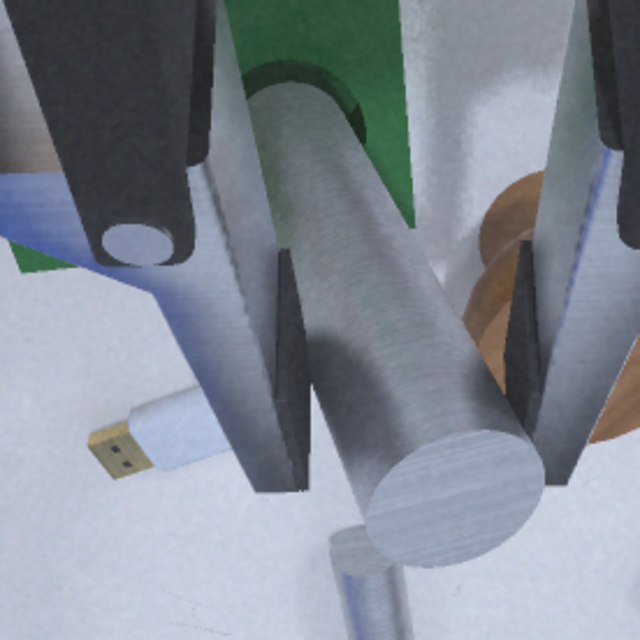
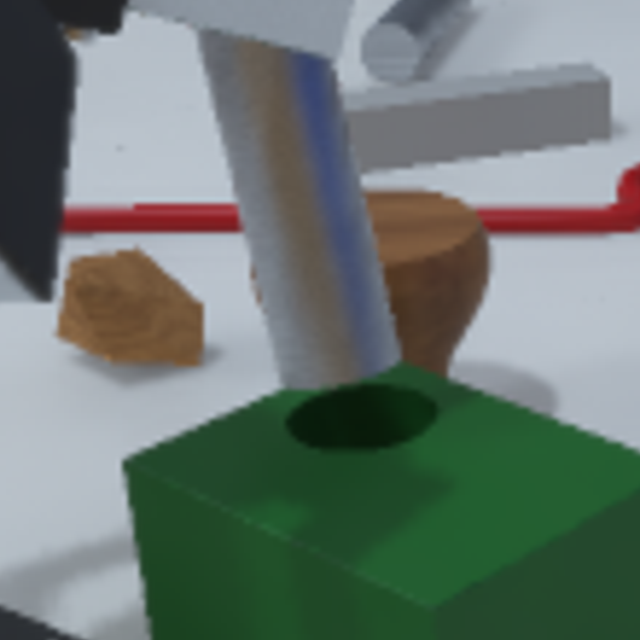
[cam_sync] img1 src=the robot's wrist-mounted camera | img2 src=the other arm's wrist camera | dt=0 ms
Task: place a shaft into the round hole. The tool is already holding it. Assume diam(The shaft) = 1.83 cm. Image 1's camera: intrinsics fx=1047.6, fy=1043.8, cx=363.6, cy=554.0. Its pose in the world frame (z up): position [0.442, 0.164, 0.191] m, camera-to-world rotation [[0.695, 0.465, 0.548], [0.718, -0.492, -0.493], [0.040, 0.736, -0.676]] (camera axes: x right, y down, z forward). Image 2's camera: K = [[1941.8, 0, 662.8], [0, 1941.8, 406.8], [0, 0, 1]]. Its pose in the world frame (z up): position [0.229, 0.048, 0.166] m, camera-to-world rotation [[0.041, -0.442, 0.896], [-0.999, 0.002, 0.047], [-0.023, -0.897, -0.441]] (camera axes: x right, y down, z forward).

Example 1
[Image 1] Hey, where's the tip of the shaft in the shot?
(288, 145)

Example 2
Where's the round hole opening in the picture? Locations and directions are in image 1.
(290, 137)

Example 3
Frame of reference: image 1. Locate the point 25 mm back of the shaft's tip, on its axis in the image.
(329, 233)

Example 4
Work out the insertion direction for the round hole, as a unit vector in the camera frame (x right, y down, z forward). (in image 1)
[-0.04, -0.74, 0.68]

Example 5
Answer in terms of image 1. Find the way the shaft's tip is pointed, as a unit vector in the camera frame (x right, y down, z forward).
[-0.26, -0.71, 0.65]

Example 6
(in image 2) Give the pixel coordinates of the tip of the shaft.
(340, 369)

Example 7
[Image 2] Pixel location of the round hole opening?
(362, 417)

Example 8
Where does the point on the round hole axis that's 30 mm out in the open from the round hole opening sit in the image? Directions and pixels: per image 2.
(343, 233)

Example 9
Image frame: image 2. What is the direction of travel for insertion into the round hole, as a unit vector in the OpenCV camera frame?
[0.02, 0.90, 0.44]

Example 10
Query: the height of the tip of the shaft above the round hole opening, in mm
9.1 mm

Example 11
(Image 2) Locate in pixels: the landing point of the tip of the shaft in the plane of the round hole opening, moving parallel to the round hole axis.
(346, 423)

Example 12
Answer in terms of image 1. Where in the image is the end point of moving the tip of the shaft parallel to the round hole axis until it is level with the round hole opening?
(288, 117)

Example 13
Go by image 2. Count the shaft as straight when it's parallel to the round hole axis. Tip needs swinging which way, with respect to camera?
Away from the camera.

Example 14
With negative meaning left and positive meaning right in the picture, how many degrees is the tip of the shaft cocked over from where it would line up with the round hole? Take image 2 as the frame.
7°

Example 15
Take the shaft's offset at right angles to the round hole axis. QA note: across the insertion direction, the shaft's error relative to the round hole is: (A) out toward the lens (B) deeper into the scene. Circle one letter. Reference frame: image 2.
A

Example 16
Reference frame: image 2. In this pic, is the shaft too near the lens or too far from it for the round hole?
Too near

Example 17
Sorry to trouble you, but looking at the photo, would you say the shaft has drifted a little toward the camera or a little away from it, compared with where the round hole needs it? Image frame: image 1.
toward

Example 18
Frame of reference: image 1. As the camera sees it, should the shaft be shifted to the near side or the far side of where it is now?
the far side
